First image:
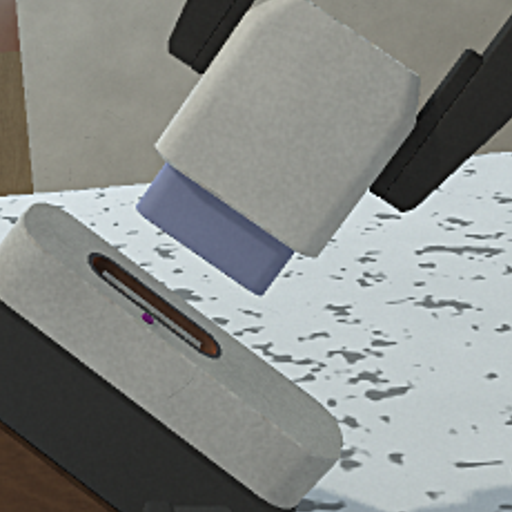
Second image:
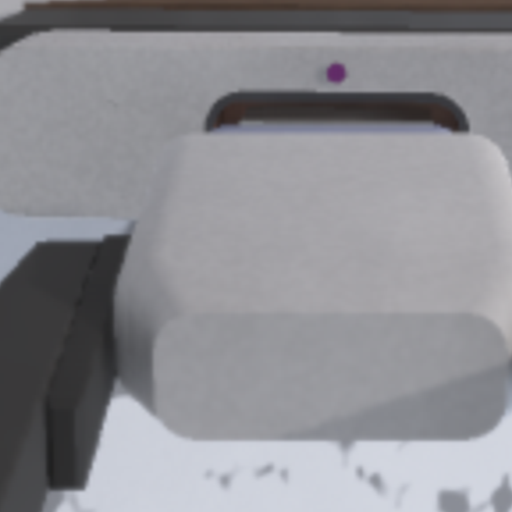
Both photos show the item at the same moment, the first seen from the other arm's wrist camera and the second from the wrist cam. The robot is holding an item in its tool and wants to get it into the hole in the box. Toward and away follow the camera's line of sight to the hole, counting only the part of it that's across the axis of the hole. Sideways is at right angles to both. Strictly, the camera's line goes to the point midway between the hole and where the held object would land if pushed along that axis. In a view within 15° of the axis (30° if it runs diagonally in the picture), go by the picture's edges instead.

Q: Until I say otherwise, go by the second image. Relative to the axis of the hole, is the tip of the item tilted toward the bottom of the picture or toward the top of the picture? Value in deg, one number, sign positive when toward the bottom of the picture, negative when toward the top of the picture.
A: -9
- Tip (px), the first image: [198, 251]
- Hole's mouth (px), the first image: [154, 305]
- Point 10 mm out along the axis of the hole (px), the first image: [191, 259]
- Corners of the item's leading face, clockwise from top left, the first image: [137, 203], [262, 290], [261, 300], [133, 210]
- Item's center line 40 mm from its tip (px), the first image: [354, 33]
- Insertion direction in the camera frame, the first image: [-0.54, 0.74, 0.40]
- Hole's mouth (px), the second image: [336, 132]
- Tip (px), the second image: [330, 156]
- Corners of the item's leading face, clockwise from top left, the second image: [199, 124], [461, 124], [460, 186], [200, 186]
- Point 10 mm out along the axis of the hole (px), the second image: [332, 153]
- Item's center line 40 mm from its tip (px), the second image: [330, 376]
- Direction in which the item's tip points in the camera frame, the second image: [0.00, -0.19, 0.98]
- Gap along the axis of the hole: 11.8 mm
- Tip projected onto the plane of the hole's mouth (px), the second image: [335, 131]
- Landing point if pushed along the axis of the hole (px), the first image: [155, 305]
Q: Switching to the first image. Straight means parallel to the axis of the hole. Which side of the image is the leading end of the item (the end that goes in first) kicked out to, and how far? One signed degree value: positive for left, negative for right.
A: -3°
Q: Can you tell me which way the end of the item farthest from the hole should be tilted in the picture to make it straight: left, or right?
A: Right
